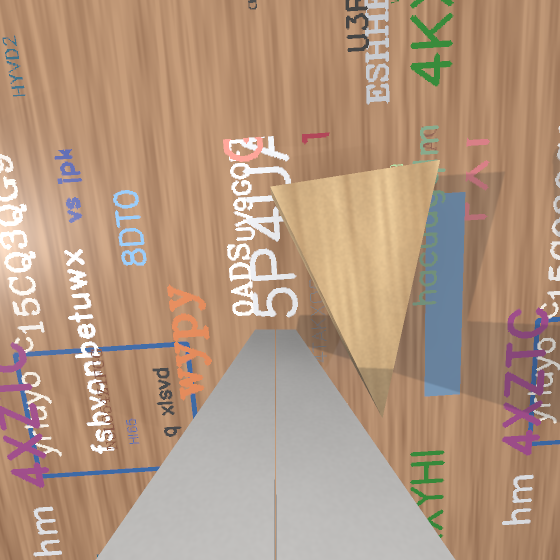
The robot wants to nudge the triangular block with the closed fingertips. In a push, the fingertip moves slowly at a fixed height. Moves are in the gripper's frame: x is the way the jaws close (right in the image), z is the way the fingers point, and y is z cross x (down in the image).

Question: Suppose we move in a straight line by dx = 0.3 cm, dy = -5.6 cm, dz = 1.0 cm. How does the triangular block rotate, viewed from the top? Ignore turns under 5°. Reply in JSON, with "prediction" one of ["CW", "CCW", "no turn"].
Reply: {"prediction": "CW"}
